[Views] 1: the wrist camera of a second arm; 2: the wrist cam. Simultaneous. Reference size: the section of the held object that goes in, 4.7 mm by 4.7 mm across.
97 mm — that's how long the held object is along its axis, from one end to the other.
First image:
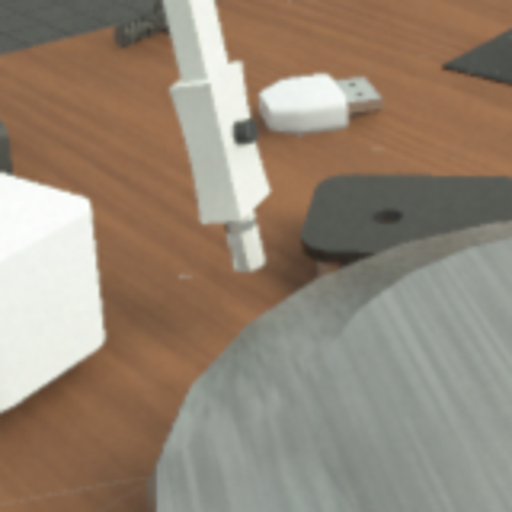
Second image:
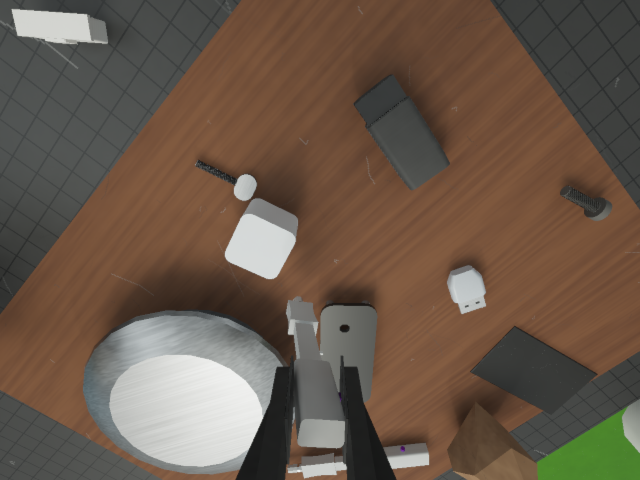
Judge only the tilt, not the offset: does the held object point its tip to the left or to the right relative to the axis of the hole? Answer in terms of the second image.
left
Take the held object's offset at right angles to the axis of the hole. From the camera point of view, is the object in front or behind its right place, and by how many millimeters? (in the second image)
In front, 21.1 mm
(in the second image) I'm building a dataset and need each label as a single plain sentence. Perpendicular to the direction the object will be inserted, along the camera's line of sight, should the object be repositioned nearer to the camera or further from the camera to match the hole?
It should be repositioned further from the camera.
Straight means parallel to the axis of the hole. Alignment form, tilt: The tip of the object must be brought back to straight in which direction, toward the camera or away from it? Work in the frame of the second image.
The tip must be brought back 11° toward the camera.
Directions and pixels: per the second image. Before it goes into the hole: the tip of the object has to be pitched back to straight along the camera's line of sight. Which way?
Toward the lens
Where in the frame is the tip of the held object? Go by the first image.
(249, 265)
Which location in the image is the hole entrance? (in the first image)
(387, 216)
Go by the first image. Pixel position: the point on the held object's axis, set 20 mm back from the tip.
(223, 151)
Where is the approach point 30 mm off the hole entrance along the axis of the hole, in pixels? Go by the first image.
(385, 63)
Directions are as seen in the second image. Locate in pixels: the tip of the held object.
(298, 300)
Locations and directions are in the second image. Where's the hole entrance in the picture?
(344, 328)
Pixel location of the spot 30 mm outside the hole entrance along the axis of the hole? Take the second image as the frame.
(348, 366)
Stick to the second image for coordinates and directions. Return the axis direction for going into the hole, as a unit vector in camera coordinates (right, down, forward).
[-0.01, -0.38, 0.92]
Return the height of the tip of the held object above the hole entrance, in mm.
3.6
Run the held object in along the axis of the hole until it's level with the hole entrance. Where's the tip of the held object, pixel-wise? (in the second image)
(298, 296)
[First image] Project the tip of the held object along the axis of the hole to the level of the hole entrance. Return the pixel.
(250, 285)
